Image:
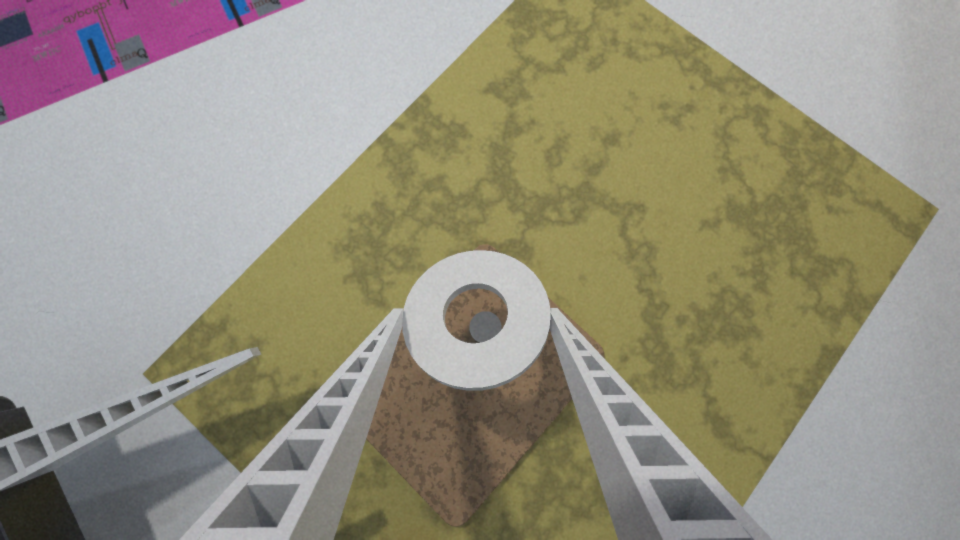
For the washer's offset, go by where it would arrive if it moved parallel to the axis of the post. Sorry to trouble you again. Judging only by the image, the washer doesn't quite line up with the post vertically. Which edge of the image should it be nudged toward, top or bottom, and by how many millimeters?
Bottom, 4.0 mm
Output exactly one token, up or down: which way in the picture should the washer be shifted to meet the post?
down
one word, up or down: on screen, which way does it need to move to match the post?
down
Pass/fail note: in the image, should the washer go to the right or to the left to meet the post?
To the right
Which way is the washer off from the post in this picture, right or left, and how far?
Left, 4.1 mm
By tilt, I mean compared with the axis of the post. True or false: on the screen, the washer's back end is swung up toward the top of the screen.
True
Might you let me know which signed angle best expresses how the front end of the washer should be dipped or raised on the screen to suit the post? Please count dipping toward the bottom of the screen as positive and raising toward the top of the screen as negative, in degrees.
-21°
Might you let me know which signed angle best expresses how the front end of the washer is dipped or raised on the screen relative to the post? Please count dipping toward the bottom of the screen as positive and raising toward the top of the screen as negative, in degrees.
+21°
